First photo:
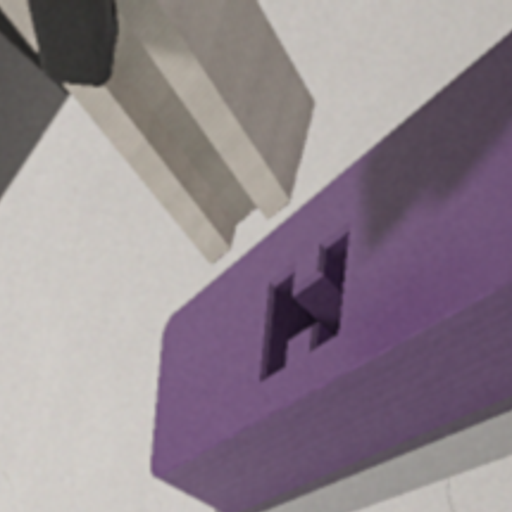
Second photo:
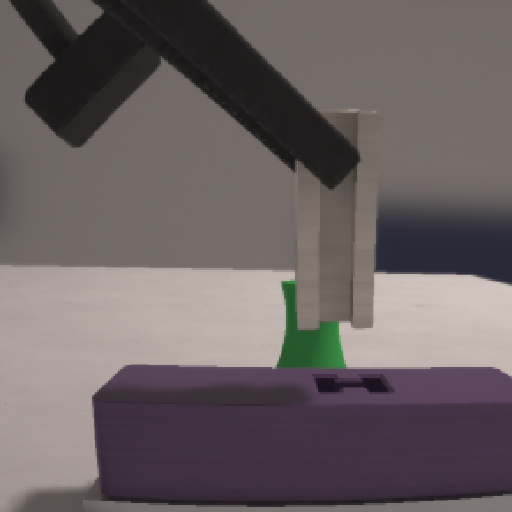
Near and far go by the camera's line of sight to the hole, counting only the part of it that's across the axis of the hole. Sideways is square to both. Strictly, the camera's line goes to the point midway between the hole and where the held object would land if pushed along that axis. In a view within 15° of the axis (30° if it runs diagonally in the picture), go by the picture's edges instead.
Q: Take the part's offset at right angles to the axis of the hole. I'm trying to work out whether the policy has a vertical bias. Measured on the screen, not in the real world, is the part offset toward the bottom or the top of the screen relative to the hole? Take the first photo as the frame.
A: Top

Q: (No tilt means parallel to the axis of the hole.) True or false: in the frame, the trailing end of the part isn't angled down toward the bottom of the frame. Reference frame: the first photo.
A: True
